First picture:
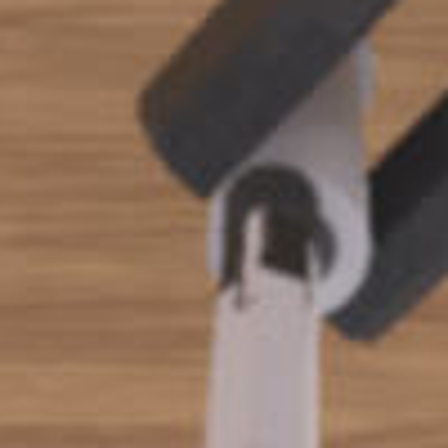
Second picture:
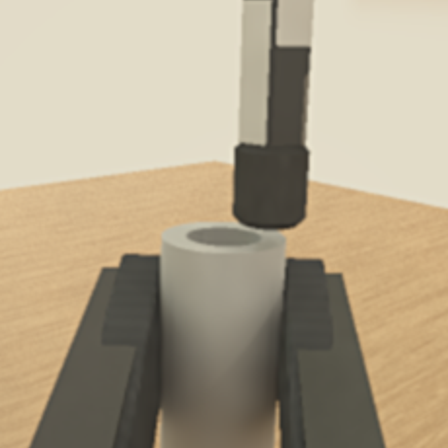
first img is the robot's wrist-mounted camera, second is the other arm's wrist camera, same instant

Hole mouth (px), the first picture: (288, 249)
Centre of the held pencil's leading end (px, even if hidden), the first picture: (272, 203)
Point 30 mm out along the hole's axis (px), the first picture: (284, 418)
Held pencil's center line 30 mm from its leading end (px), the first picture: (265, 373)
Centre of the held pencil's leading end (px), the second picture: (268, 223)
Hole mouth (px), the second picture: (224, 236)
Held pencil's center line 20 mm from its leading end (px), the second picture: (276, 48)
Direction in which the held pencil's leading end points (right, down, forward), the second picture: [-0.04, 0.95, 0.31]
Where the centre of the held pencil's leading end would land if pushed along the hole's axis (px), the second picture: (267, 244)
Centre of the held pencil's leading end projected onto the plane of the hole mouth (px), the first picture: (273, 190)
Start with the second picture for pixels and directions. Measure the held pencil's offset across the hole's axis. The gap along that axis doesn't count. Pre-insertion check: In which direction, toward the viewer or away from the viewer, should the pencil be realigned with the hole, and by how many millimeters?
Away from the viewer, 3 mm
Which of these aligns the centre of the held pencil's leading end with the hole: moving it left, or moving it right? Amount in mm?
Left, 5 mm
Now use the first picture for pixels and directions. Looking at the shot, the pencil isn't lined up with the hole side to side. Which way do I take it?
Right
